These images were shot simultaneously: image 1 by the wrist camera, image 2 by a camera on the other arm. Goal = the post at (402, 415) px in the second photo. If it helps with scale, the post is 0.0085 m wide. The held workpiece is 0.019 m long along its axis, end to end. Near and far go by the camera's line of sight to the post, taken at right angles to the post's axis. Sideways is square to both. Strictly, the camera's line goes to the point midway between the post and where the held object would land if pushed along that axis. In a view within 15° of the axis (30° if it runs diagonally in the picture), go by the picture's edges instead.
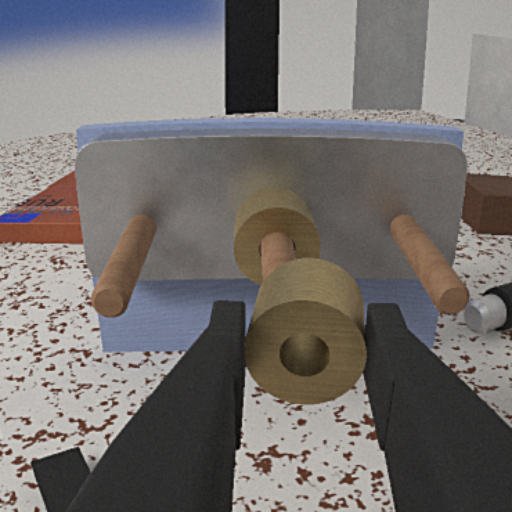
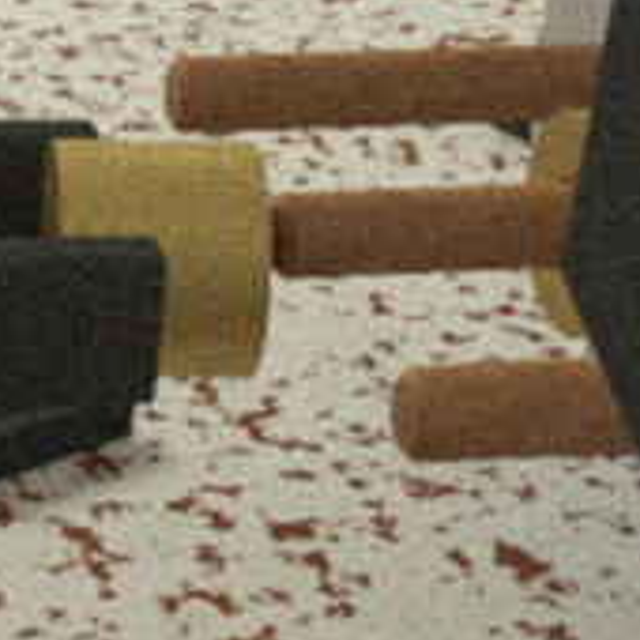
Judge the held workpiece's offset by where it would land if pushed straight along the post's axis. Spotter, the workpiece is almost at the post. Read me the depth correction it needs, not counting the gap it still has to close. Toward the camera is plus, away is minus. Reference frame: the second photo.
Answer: +29 mm

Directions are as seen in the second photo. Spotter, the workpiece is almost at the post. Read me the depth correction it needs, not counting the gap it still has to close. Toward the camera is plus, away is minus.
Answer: +29 mm

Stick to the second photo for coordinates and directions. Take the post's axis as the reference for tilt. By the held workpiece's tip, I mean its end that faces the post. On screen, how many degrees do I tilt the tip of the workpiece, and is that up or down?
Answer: 3°, up

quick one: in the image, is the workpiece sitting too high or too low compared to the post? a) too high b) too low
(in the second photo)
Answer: a

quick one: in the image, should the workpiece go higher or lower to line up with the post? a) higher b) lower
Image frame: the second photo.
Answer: b

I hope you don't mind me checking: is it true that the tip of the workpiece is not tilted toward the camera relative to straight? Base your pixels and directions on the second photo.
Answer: No
